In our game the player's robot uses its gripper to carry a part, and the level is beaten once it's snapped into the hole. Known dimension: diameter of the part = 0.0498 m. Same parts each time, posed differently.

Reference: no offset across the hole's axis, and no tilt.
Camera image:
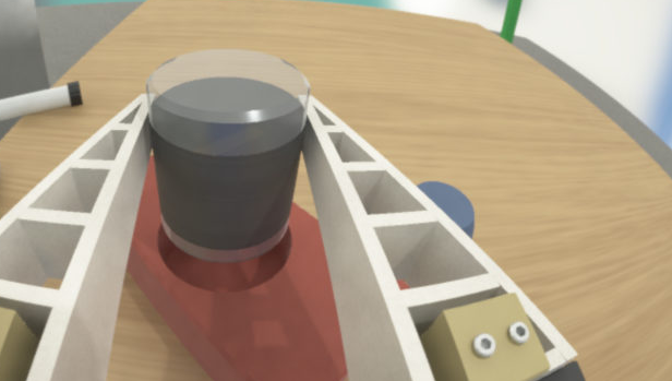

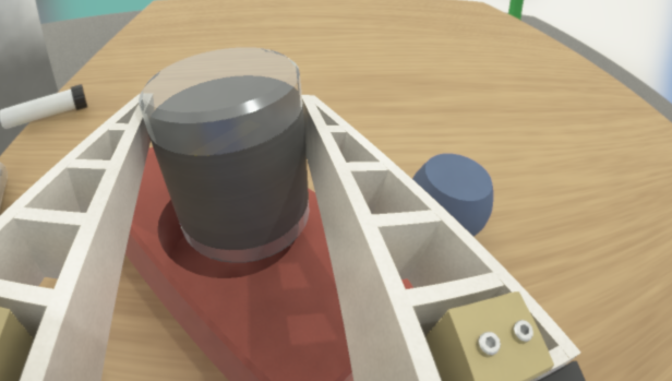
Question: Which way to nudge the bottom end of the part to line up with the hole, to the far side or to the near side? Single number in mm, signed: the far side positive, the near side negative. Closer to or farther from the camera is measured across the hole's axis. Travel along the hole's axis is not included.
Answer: +0.4

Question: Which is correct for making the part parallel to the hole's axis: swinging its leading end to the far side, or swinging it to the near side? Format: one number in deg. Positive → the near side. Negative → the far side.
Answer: -1
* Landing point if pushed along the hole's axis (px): (245, 219)
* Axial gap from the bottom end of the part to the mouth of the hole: 2.6 mm

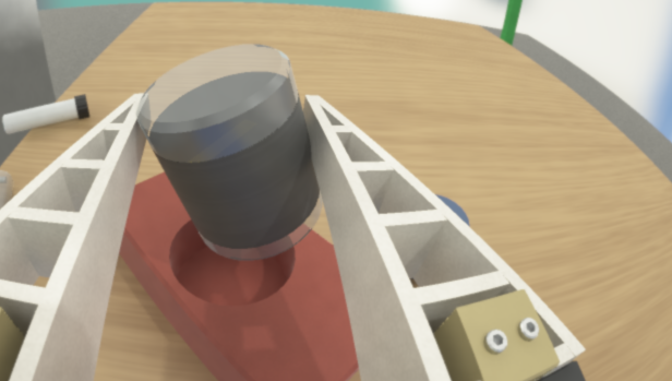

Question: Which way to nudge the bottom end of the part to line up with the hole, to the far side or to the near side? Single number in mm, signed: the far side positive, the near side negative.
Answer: +0.5

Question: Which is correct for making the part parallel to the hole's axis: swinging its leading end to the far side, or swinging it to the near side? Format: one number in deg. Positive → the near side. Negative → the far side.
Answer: +2
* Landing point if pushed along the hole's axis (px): (256, 254)
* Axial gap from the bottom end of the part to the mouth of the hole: 27.6 mm

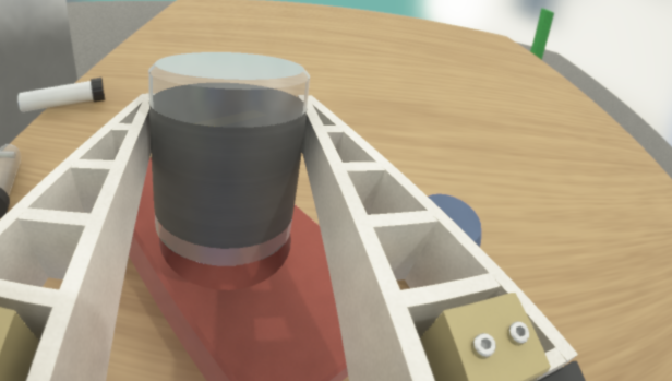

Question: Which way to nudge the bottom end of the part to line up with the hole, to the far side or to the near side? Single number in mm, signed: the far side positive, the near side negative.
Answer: +10.8

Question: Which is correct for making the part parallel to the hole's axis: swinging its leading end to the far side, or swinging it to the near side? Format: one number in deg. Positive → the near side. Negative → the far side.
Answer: -12
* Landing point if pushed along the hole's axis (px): (222, 254)
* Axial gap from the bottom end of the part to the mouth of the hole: 17.9 mm

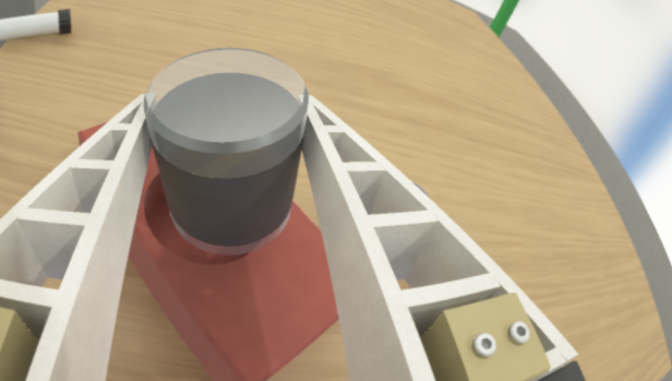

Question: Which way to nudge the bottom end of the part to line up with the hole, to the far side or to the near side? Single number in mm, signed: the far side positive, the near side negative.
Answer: +2.9
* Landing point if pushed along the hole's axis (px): (225, 218)
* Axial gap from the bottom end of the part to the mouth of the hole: 11.6 mm

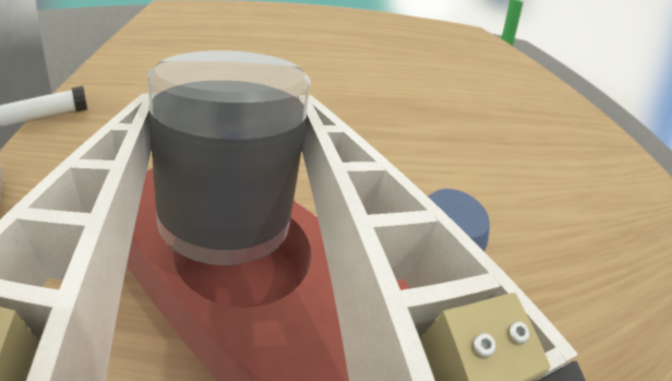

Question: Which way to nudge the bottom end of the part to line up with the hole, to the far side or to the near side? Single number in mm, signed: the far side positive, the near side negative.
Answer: -1.1

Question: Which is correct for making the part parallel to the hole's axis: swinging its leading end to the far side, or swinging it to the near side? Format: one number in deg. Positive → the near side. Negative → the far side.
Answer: -7
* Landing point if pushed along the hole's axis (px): (222, 245)
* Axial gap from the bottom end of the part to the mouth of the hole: 14.0 mm
